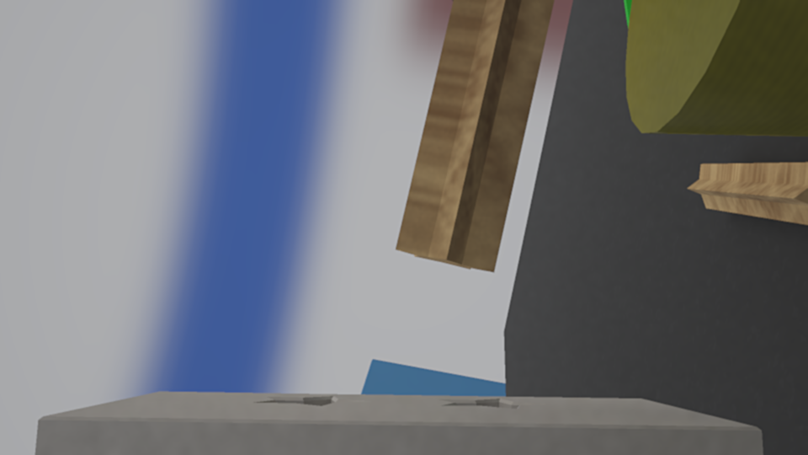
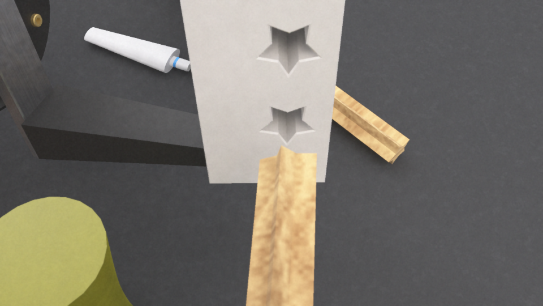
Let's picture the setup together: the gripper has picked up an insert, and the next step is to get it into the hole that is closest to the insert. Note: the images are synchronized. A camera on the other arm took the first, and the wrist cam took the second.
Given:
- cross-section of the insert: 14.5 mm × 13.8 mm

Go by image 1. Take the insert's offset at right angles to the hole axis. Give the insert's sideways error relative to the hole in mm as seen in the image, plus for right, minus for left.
-6.5 mm
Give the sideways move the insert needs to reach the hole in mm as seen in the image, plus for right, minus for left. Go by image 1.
+6.5 mm
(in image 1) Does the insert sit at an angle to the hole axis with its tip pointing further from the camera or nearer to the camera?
Further
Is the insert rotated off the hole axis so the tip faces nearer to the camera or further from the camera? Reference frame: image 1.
Further
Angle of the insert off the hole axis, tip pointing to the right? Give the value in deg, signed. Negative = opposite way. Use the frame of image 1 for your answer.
-13
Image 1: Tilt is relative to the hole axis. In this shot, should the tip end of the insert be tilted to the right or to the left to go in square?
It should be tilted to the right.
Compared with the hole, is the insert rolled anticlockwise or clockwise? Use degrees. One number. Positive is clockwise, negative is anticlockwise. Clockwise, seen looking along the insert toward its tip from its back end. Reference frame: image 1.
18
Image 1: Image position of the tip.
[443, 261]
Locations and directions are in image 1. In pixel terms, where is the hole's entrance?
[488, 403]
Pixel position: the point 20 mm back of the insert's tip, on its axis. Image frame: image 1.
[473, 130]
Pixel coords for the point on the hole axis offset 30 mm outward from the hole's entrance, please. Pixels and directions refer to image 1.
[488, 195]
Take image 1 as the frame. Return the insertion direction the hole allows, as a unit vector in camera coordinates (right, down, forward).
[-0.01, 0.99, -0.16]
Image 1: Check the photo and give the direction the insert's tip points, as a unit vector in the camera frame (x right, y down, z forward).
[-0.23, 0.97, -0.08]
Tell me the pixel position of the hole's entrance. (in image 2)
[287, 124]
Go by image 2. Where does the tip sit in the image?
[290, 161]
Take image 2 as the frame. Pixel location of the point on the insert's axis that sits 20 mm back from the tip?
[286, 237]
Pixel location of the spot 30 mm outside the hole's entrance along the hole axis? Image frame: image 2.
[290, 209]
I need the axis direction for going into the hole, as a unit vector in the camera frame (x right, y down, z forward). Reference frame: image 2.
[-0.01, -0.73, 0.69]
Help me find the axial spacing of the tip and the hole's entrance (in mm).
20.0
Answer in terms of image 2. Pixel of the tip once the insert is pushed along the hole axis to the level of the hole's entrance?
[288, 107]
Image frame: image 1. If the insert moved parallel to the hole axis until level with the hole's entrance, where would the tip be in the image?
[443, 402]
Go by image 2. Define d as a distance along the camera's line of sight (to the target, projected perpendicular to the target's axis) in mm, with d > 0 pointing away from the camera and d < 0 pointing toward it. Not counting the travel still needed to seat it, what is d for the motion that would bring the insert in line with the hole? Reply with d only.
6.5
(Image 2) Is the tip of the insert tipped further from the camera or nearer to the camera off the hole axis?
Nearer
